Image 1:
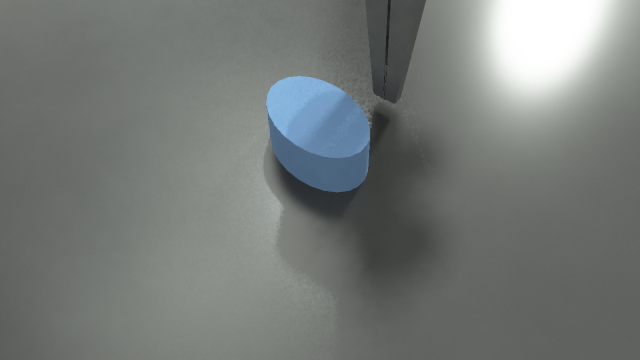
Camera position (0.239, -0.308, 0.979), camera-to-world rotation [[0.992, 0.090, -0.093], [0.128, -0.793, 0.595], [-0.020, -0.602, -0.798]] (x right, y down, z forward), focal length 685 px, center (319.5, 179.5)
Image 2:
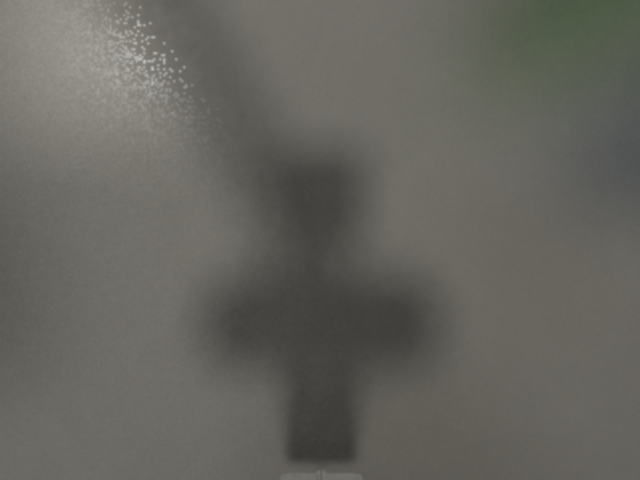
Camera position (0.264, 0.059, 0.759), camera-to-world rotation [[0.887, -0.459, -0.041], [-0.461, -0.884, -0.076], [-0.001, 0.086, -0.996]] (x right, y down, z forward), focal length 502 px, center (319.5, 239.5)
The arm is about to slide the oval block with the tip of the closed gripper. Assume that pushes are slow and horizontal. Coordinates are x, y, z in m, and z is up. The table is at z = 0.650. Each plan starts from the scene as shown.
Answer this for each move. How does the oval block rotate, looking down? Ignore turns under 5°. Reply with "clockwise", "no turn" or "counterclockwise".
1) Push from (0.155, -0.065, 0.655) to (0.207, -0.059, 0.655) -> counterclockwise
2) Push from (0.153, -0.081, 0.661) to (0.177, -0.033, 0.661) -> clockwise
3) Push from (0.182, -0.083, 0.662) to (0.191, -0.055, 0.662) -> no turn
